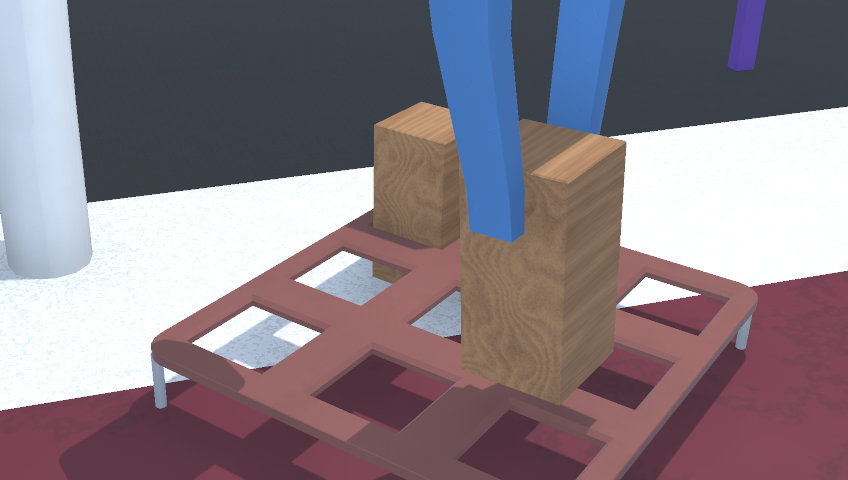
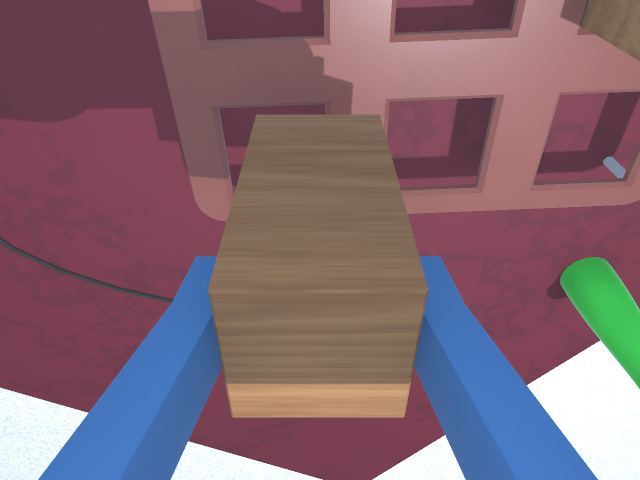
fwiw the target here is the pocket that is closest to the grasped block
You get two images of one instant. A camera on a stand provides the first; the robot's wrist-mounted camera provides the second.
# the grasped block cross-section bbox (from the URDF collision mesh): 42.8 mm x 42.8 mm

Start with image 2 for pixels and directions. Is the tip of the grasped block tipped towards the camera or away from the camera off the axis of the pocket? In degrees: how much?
3° away
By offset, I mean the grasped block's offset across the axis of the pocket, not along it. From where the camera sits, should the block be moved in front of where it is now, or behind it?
behind
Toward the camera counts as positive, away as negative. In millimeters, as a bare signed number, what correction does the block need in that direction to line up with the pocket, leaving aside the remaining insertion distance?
-9.9
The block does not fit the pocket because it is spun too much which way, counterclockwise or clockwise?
clockwise
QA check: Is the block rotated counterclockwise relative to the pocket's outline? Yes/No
No
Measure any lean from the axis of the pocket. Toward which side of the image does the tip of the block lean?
Right
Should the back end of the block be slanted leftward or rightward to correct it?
It should be slanted rightward.
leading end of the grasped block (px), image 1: [538, 361]
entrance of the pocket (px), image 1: [531, 446]
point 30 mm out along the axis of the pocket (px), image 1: [537, 381]
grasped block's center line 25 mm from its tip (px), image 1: [539, 305]
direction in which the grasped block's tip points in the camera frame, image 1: [0.03, 0.89, 0.46]
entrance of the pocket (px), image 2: [276, 156]
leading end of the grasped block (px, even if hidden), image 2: [318, 168]
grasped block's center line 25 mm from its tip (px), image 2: [318, 204]
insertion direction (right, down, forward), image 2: [-0.03, -0.63, 0.78]
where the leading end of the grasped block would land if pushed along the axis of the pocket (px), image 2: [316, 136]
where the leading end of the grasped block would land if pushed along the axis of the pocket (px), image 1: [533, 416]
